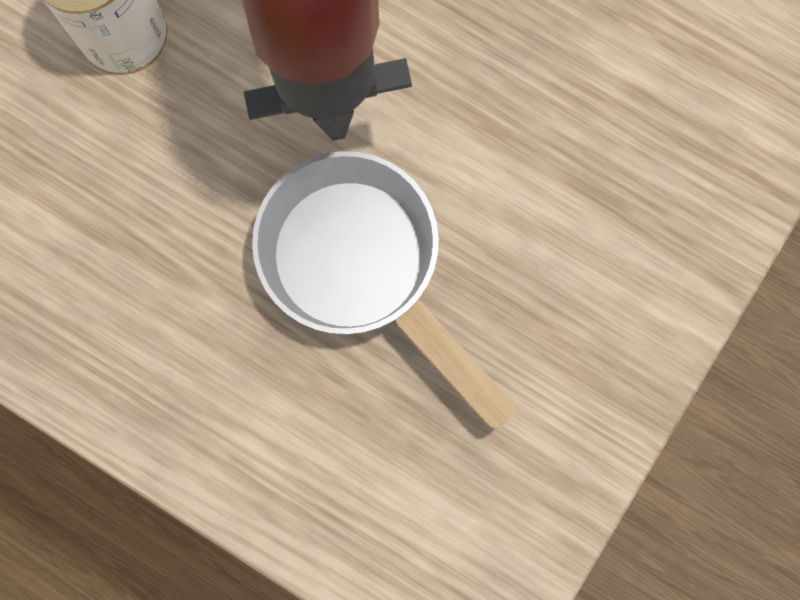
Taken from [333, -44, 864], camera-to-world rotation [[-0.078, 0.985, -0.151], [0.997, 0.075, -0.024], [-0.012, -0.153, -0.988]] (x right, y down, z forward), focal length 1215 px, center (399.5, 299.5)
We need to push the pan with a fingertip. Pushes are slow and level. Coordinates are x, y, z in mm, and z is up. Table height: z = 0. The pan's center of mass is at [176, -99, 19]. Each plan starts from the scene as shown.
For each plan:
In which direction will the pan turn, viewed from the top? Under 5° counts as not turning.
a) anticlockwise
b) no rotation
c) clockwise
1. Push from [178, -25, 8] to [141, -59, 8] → a
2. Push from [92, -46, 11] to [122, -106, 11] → a
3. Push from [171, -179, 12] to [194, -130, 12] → a
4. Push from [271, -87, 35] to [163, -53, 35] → a
